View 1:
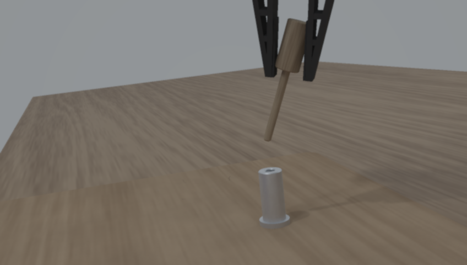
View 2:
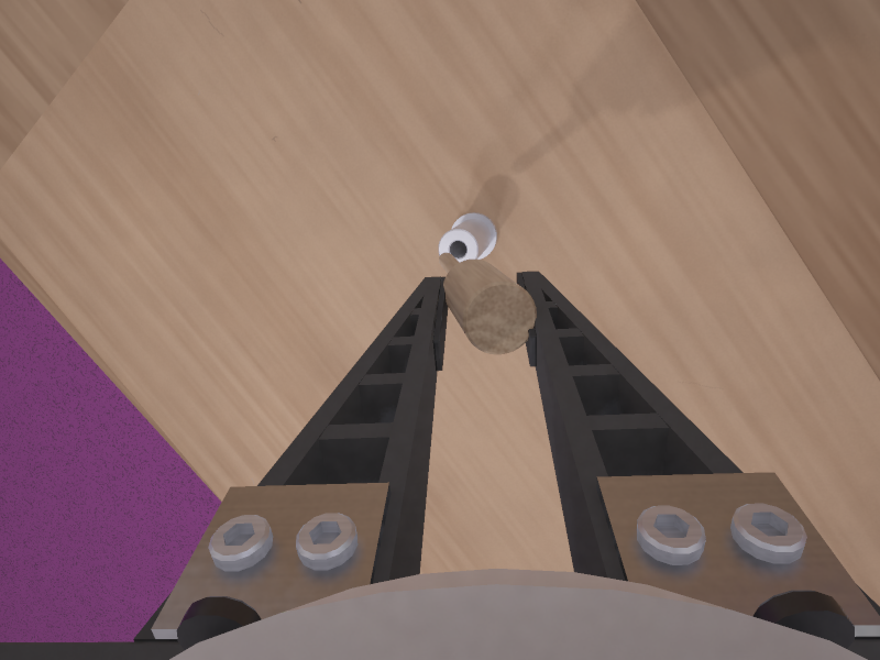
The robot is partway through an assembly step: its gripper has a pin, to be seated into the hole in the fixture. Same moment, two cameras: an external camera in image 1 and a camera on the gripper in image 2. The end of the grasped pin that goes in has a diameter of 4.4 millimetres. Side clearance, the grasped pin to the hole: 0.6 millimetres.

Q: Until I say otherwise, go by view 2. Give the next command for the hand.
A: Tilt the pin's tail end 21 degrees to the left, pivoting on its tip. Then push it straight in.
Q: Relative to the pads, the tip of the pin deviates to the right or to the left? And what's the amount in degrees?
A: 11 degrees left
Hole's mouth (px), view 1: [270, 170]
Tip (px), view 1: [266, 140]
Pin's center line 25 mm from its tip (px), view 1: [278, 98]
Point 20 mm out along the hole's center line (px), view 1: [266, 135]
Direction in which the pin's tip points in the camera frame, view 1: [-0.24, 0.93, 0.29]
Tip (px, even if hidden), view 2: [445, 259]
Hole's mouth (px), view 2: [457, 249]
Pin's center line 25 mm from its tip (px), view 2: [459, 274]
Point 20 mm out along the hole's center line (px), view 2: [444, 261]
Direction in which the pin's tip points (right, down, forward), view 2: [-0.13, -0.28, 0.95]
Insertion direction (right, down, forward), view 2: [0.23, -0.30, 0.93]
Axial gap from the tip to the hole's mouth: 17.3 mm
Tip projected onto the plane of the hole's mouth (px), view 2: [457, 249]
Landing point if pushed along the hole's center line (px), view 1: [269, 170]
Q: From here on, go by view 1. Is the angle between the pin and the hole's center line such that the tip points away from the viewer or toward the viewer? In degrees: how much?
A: 6 degrees away
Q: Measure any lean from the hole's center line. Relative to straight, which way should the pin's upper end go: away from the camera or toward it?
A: Its upper end should go away from the camera.
